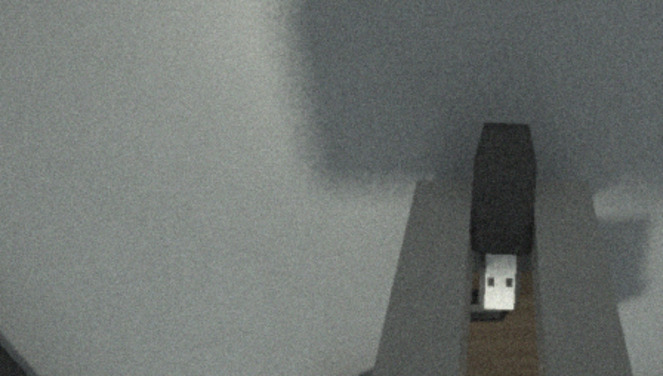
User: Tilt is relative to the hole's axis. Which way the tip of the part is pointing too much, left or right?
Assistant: It points too much to the left.
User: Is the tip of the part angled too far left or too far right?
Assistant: Too far left
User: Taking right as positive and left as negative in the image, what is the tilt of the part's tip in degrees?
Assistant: -3°
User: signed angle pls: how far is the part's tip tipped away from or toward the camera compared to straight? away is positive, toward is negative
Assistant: -20°
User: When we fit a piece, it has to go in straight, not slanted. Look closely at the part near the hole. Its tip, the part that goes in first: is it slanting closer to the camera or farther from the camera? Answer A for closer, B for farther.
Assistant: A
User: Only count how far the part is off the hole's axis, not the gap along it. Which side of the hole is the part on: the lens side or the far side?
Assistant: the lens side
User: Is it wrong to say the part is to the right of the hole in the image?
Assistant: No
